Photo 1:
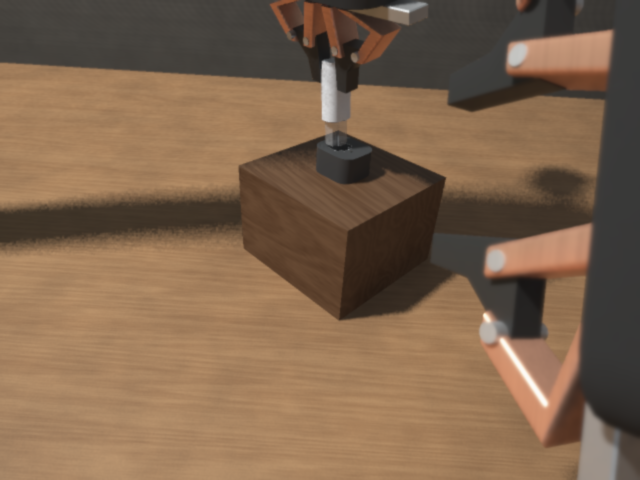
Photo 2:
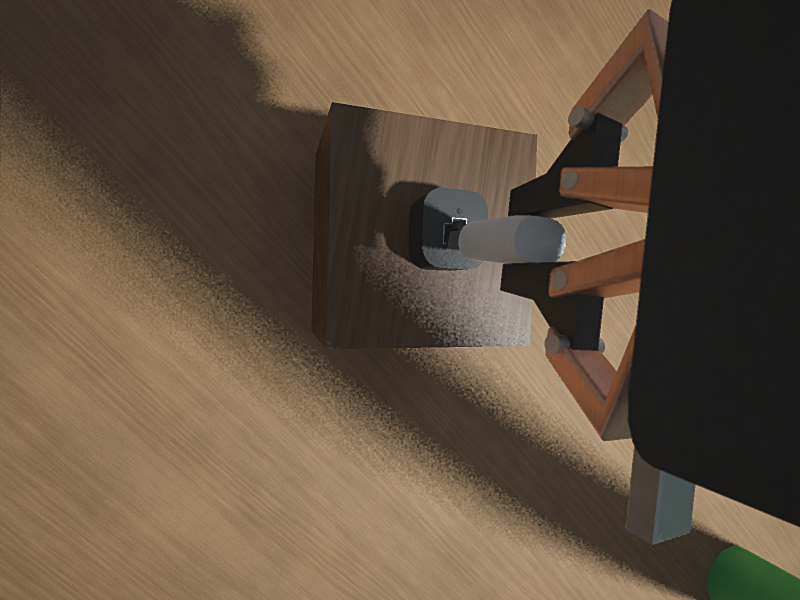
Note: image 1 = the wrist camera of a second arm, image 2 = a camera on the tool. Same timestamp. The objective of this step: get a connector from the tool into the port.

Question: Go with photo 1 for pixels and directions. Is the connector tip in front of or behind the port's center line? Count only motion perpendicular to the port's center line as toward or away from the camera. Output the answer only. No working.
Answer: behind
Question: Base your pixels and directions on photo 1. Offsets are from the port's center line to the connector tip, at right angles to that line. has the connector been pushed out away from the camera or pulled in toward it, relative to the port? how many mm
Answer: pushed out away from the camera, 1.6 mm
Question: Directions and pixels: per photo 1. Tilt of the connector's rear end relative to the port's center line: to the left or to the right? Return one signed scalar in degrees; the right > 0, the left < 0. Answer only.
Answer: -3.7
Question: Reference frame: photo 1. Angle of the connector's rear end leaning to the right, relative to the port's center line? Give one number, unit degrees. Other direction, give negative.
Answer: -3.7
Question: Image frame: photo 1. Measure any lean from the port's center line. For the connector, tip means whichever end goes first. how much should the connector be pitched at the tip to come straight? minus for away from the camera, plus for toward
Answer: -3.6°
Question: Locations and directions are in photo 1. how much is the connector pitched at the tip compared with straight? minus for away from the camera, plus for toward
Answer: +3.6°
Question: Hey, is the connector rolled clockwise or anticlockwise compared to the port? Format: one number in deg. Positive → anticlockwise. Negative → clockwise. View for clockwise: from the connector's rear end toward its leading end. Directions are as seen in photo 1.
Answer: -4.5
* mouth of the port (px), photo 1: (340, 146)
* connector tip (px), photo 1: (336, 143)
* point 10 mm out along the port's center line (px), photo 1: (341, 131)
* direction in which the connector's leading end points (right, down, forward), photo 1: [0.01, 0.85, 0.53]
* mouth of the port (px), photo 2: (459, 234)
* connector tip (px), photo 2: (462, 242)
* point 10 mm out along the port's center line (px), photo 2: (471, 231)
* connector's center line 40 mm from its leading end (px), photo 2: (523, 240)
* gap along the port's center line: 1.5 mm
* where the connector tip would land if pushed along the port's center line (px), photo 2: (460, 242)
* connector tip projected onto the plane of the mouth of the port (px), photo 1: (336, 145)
